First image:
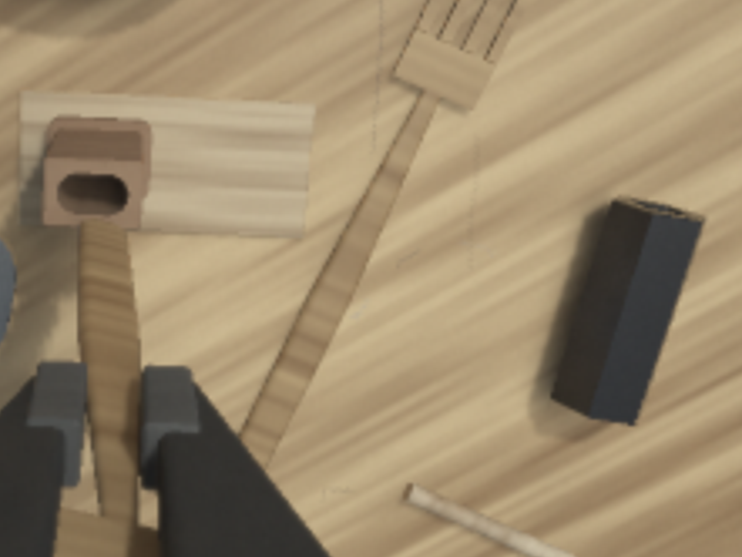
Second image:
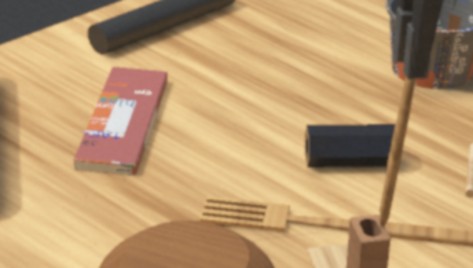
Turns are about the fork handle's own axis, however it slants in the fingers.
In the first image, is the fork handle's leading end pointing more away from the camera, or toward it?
Away

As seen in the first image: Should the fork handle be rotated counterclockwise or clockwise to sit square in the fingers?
Counterclockwise

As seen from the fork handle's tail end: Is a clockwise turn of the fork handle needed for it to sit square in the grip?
No

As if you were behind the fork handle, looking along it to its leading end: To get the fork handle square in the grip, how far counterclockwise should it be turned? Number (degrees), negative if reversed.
+14

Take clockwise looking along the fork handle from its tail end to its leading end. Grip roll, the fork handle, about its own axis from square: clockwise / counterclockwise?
Clockwise
